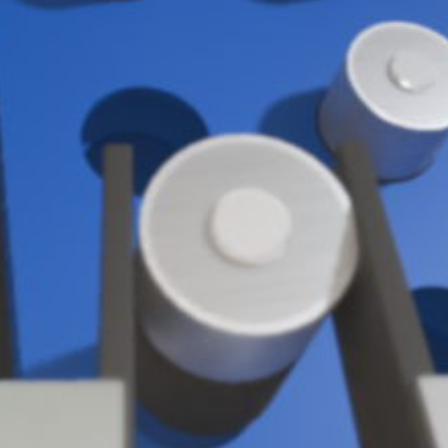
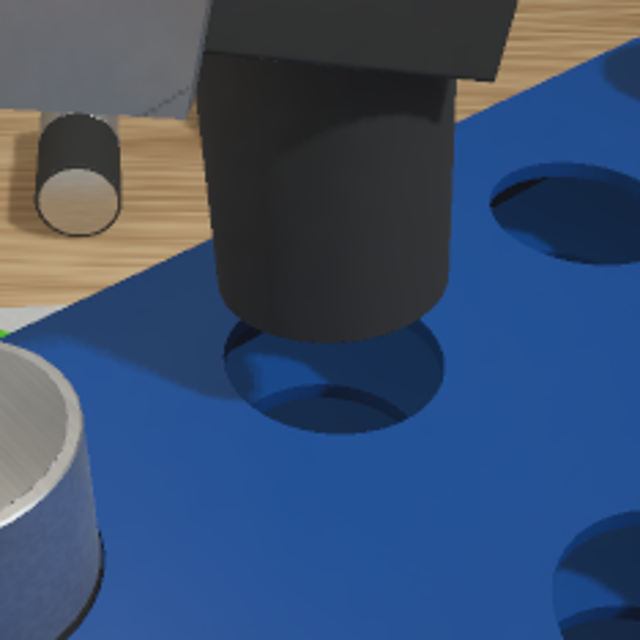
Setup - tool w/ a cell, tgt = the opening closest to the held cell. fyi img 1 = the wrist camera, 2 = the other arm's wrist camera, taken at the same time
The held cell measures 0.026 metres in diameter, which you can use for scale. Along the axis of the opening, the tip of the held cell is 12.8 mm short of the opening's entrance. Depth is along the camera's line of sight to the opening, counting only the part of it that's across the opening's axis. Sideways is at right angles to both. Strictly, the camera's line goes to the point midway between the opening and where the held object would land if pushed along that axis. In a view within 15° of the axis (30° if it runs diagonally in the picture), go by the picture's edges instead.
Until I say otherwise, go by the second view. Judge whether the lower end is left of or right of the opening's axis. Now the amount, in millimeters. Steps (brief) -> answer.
Lower end at [332, 275], opening at [334, 356]
Gap along the axis ≈ 12.8 mm
Pushed straight in, it lands at [326, 360]
Its miss has a component of 6.8 px left
Scale that way ≈ 8.28 px/mm
Offset = 6.8 / 8.28 = 0.8 mm
So: 0.8 mm left

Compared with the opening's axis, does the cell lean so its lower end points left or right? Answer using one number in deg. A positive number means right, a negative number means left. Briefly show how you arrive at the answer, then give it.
Lower end at [332, 275]
20 mm back along its center line: [326, 113]
If it were straight, that would be at [343, 117]
The difference has a component of 17.6 px left
At about 9.87 px/mm, that's 17.6 / 9.87 = 1.8 mm
Its back end leans asin(1.8 / 20) = 5° that way, so its lower end points right
So: +5

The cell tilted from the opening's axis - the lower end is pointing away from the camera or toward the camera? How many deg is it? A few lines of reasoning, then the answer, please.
If it were straight, the cell would be seen about 53° from end-on
It's seen about 56° from end-on
Its back end leans 56 - 53 = 3° away from the camera, so its lower end points toward the camera
So: 3° toward

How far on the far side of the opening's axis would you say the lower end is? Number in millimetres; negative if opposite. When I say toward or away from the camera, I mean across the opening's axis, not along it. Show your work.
The second view: lower end at [332, 275], opening at [334, 356]
The first view: lower end at [203, 358], opening at [188, 377]
Let g be the gap along the axis, d the offset away from the second view's camera, and s the offset to the right in the second view
s ≈ -0.8 mm
In the second view it looks 9.1 mm out along the axis: 0.76 g + 0.65 d = 9.1
In the first view it looks 0.7 mm across the axis (right is positive): -0.99 d + 0.16 s = 0.7
Solving: g = 12.7 mm, d = -0.8 mm
So: -0.8

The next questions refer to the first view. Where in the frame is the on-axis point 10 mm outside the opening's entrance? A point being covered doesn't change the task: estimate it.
[198, 357]

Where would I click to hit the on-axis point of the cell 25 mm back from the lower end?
[222, 304]

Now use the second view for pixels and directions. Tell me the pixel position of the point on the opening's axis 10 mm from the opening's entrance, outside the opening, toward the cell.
[338, 291]

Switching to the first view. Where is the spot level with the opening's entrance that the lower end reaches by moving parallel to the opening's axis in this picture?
[189, 383]

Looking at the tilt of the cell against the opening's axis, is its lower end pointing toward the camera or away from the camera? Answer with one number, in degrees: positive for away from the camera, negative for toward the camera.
+5

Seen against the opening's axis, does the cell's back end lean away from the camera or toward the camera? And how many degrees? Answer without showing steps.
5° toward
